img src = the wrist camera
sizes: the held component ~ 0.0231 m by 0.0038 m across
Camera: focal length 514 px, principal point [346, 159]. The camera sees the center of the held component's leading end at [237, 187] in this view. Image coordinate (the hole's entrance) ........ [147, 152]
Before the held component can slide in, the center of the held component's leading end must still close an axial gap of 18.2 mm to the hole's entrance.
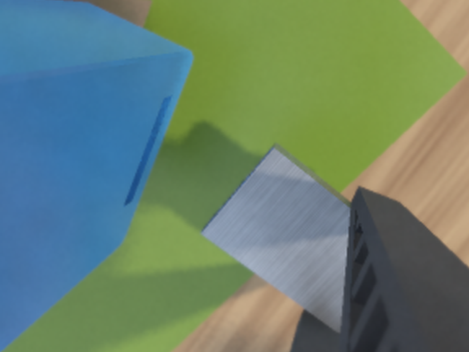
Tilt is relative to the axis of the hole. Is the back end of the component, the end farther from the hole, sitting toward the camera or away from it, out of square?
Away from it
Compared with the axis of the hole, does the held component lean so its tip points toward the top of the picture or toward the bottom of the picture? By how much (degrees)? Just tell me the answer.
12.8 deg up
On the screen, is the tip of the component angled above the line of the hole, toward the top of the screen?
Yes
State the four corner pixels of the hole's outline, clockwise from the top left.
[164, 98], [172, 95], [132, 200], [122, 207]
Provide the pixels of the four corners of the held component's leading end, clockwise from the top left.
[275, 141], [273, 147], [200, 233], [204, 224]
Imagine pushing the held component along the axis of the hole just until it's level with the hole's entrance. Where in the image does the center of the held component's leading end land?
[150, 148]
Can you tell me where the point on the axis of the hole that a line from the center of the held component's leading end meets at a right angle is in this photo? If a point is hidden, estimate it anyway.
[235, 191]
